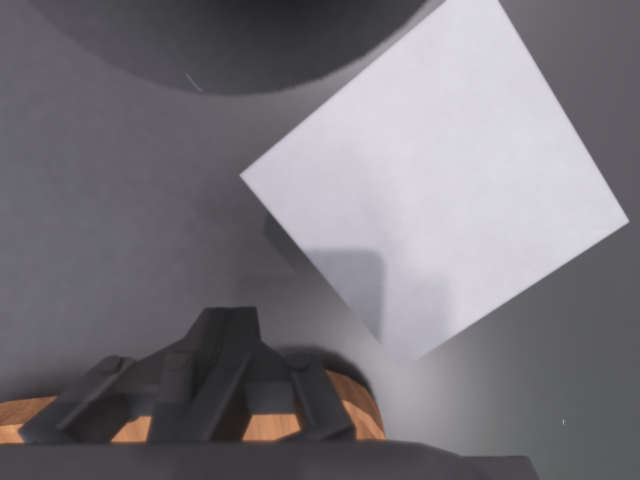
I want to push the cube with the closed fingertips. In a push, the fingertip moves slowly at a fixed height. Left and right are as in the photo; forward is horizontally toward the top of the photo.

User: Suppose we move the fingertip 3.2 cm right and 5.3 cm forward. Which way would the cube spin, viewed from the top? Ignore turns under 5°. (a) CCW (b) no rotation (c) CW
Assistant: c

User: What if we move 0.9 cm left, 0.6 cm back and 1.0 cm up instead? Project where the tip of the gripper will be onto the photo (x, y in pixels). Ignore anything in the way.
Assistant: (191, 361)

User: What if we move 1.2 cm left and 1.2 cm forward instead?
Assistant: (187, 280)
